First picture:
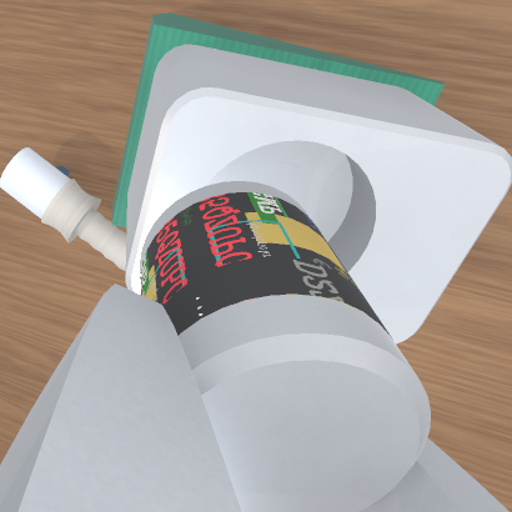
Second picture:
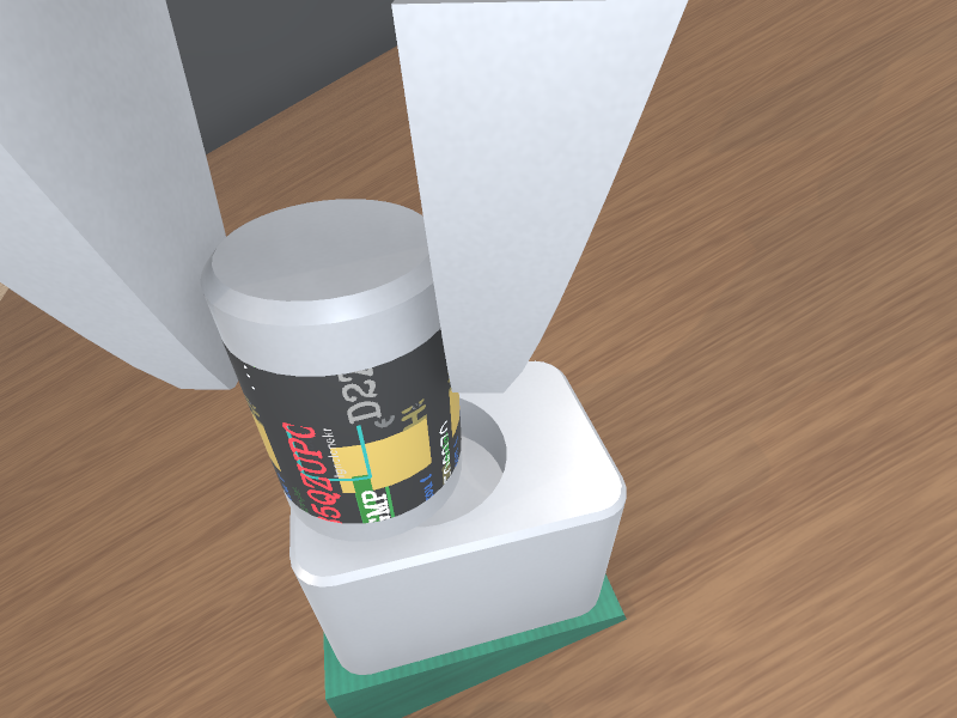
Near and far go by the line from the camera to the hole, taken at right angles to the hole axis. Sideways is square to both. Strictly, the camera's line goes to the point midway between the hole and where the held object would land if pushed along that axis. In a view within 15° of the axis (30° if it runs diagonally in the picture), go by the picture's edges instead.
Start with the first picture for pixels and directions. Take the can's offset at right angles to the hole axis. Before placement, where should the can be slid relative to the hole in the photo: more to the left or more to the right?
It should be slid more to the right.

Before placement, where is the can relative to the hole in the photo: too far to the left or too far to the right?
It's too far to the left.
